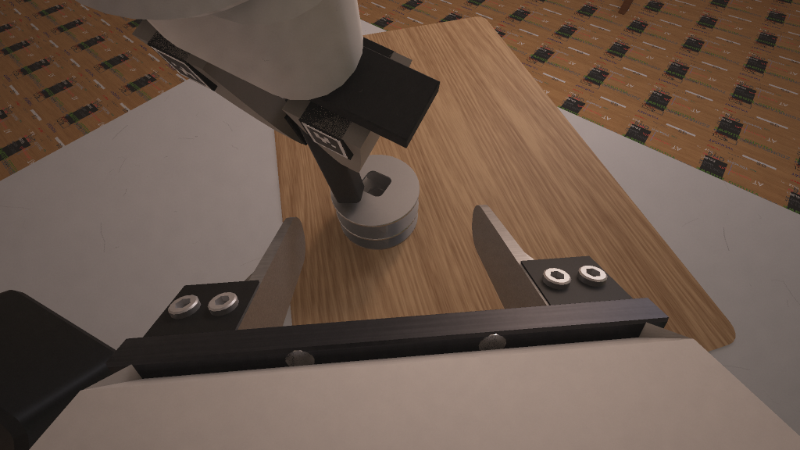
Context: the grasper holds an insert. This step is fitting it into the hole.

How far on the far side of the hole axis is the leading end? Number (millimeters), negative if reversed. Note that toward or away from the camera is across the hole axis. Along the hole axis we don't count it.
-6.9
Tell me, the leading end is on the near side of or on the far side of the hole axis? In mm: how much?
6.9 mm to the near side
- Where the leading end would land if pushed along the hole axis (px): (351, 195)
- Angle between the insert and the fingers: 27°
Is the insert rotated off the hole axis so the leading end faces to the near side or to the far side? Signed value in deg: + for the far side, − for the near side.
-7
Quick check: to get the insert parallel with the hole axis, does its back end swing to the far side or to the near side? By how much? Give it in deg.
7° to the near side
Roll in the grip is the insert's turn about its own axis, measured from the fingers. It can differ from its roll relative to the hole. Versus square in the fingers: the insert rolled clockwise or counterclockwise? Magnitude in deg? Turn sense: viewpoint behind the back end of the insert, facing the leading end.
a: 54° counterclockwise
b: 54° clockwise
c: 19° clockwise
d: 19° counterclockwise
d
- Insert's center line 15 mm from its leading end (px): (344, 178)
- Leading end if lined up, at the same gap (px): (374, 181)
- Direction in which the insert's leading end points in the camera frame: [0.16, 0.57, 0.80]
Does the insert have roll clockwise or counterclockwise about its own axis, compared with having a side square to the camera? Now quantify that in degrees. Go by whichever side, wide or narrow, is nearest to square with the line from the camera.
30° clockwise
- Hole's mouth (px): (375, 183)
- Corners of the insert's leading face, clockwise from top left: (341, 184), (365, 183), (360, 203), (335, 203)
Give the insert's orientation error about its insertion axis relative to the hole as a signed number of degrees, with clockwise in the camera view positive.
-23°
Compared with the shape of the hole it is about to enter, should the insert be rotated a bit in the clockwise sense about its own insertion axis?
Yes
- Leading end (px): (350, 193)
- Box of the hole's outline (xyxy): [356, 169, 393, 198]
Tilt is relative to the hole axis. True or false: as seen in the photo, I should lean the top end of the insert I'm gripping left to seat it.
False
